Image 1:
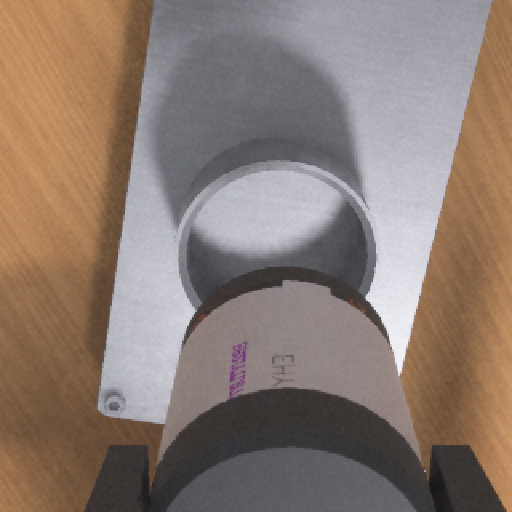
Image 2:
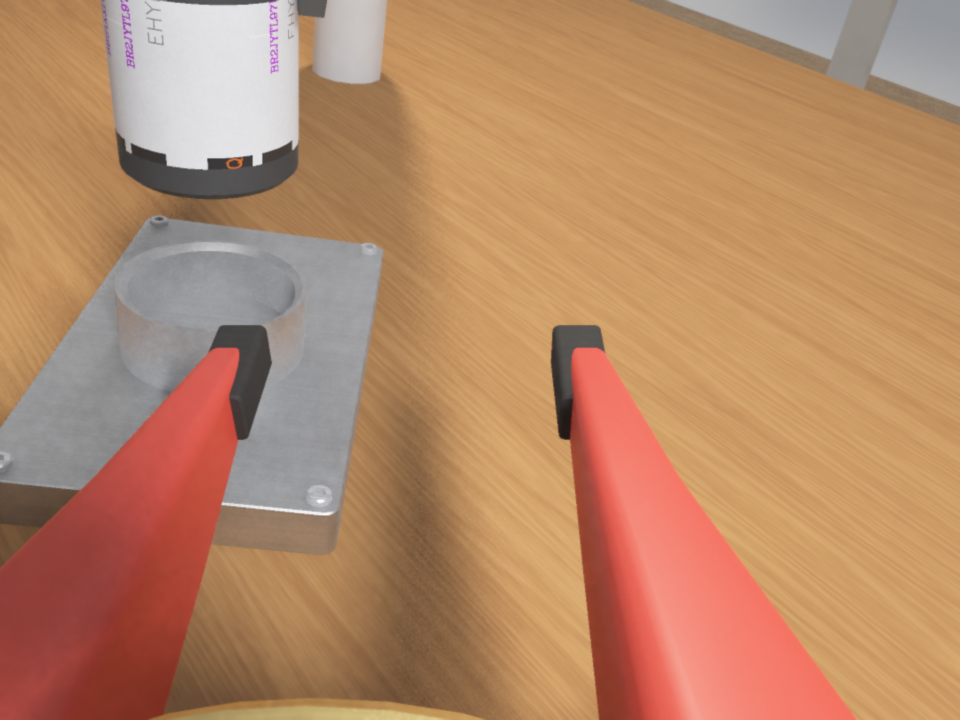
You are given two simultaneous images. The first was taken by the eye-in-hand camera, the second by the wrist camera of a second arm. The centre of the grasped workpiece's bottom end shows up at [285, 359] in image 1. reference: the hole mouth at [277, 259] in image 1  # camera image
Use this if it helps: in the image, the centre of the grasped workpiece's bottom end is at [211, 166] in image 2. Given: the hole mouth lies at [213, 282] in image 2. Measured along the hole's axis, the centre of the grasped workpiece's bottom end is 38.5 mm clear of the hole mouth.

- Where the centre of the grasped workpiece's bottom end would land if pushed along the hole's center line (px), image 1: [277, 281]
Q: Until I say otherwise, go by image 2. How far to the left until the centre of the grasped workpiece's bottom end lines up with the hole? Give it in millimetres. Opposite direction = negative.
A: 0
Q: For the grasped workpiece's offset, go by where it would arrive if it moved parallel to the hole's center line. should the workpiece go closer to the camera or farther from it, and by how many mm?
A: farther from the camera, 6 mm
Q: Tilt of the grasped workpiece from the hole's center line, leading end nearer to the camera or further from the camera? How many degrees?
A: 0 degrees
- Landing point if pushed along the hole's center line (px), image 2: [212, 292]
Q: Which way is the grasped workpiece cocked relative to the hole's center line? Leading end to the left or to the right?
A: Right
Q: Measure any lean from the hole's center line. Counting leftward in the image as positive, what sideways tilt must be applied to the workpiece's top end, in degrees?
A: -2°
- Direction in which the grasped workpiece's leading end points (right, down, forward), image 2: [-0.11, 0.83, 0.55]
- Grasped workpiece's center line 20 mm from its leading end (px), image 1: [287, 414]
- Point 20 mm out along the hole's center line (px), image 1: [281, 294]
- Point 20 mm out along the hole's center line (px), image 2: [212, 220]
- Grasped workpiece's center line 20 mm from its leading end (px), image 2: [207, 92]
